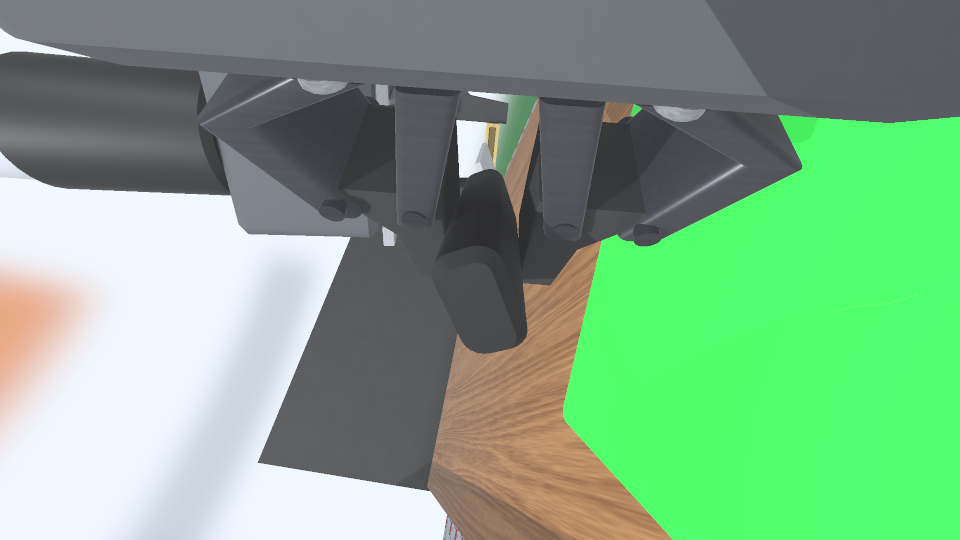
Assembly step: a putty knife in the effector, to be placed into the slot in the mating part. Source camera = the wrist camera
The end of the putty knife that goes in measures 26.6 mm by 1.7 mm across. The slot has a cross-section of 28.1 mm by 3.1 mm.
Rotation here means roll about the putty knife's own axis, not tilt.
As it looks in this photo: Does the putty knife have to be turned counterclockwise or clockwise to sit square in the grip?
Clockwise

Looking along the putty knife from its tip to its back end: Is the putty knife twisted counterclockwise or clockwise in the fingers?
Clockwise

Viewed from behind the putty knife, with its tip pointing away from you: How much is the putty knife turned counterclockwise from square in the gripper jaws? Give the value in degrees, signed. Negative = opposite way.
23.4

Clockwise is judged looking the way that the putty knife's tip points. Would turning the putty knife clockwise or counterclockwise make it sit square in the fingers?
Clockwise
